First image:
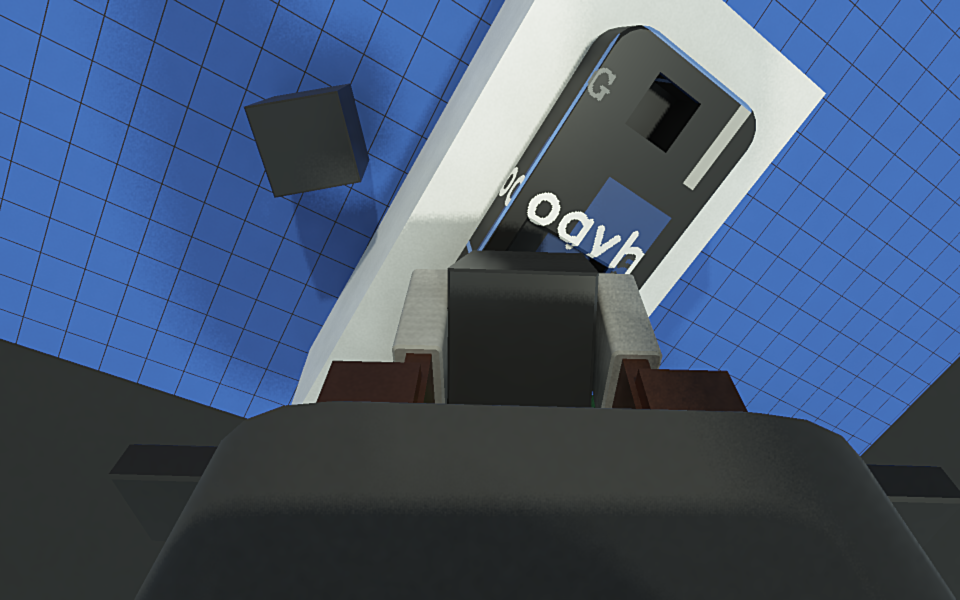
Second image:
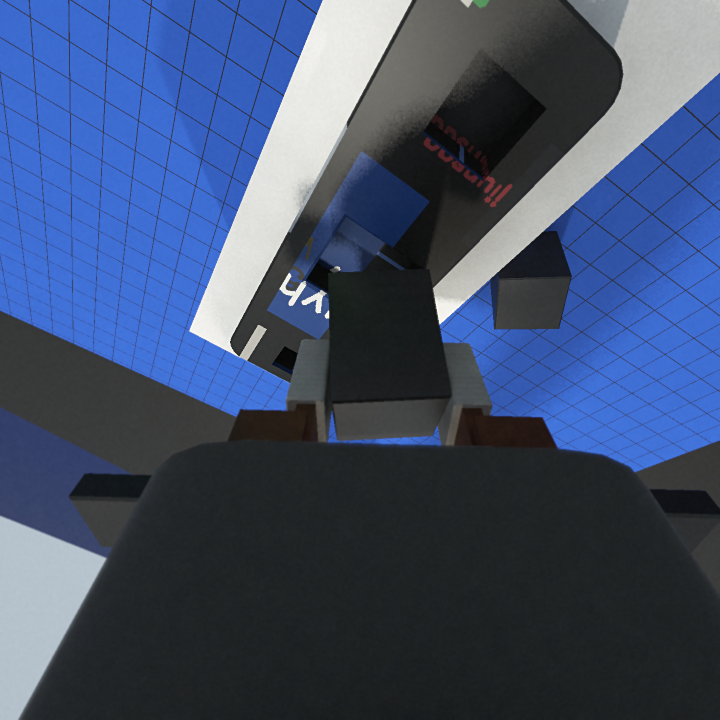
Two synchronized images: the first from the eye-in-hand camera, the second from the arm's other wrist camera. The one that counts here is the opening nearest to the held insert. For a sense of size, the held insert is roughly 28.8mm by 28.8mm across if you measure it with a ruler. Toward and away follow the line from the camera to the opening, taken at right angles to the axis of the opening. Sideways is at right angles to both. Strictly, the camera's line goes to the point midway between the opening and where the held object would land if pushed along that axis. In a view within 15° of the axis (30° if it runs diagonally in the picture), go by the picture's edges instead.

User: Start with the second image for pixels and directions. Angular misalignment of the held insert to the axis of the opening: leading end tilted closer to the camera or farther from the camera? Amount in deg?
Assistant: Closer, 12°

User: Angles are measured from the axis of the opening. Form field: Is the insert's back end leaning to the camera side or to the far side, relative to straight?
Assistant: The back end leans 12° to the far side.

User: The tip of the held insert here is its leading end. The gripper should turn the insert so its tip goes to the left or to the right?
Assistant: So the tip goes to the right.

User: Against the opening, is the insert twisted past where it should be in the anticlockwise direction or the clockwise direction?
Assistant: anticlockwise

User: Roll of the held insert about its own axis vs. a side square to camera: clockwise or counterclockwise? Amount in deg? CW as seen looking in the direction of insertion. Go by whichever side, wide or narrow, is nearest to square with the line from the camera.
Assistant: Clockwise, 5°

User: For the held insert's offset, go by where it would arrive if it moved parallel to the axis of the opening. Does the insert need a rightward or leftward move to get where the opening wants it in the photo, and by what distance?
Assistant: Leftward, 7.2 mm
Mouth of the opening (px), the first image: (541, 287)
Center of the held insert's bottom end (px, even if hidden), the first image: (525, 304)
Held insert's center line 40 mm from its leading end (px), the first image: (519, 343)
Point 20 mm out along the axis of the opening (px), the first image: (559, 318)
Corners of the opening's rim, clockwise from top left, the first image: (528, 221), (610, 269), (553, 345), (473, 305)
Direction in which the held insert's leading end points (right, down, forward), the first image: [0.09, -0.17, 0.98]
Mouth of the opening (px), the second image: (360, 276)
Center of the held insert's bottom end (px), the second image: (376, 300)
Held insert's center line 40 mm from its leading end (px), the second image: (388, 420)
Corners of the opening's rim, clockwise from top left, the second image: (345, 218), (422, 270), (373, 323), (304, 282)
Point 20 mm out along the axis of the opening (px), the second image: (349, 313)
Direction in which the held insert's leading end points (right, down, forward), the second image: [-0.05, -0.87, 0.49]
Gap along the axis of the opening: 11.7 mm
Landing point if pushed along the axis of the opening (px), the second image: (382, 279)
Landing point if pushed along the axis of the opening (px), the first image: (517, 287)

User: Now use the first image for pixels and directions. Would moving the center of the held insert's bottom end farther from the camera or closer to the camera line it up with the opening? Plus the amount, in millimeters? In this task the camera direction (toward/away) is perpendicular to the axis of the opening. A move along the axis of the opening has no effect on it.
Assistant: Farther, 3.6 mm

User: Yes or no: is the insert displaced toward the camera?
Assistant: Yes

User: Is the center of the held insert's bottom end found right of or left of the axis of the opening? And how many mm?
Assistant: Left, 6.3 mm

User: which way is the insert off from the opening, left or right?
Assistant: left
